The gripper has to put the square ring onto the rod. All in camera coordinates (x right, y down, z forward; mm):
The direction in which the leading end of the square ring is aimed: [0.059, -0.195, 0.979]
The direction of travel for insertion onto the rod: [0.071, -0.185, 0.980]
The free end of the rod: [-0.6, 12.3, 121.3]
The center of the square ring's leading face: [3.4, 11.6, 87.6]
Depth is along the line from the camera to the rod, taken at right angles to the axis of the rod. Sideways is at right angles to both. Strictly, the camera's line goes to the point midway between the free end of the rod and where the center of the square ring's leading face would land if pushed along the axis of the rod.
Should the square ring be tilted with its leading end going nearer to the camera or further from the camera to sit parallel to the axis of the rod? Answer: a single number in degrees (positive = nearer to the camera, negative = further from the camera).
0
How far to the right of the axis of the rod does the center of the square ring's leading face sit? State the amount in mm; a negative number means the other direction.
+5.0
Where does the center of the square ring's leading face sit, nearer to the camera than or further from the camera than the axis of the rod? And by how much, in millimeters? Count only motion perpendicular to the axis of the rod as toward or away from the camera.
8.0 mm nearer
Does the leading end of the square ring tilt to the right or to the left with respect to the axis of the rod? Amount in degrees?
1 degree left
